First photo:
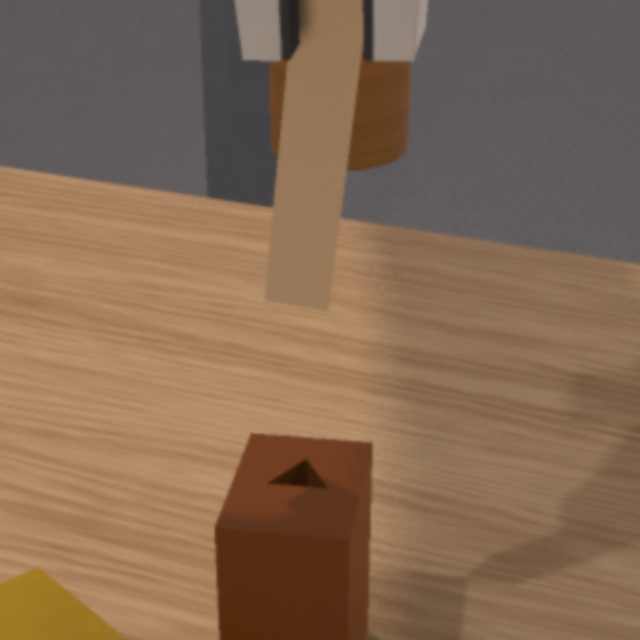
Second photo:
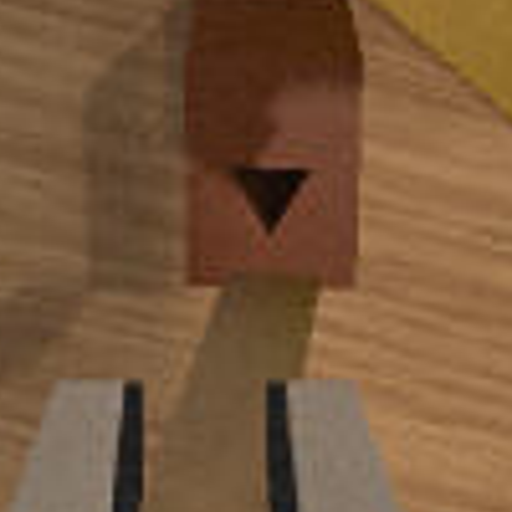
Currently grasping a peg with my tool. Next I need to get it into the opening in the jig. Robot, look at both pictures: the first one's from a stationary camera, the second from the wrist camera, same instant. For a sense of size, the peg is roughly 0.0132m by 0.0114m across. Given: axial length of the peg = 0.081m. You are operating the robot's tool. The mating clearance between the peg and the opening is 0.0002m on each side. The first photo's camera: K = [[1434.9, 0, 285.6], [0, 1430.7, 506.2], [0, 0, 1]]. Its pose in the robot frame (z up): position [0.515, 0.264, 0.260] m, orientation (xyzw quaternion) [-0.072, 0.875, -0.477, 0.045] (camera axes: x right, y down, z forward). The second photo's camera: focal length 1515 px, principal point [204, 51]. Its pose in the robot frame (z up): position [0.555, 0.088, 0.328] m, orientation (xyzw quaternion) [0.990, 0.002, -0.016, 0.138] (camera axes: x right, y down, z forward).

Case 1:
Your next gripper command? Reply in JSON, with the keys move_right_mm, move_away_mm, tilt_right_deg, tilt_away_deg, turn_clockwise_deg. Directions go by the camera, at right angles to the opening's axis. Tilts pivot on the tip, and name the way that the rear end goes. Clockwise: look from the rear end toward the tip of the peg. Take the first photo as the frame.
{"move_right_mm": 0.1, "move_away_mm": 0.9, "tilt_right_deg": -6, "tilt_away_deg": 4, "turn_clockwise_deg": 0}
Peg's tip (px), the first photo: [299, 297]
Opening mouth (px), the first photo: [300, 476]
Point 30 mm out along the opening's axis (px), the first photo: [299, 354]
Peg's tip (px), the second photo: [273, 299]
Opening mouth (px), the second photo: [270, 190]
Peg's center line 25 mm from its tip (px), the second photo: [252, 378]
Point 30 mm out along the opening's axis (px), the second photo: [272, 265]
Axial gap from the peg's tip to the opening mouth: 43 mm
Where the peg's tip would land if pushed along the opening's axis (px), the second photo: [270, 185]
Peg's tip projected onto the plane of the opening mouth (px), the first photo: [300, 478]
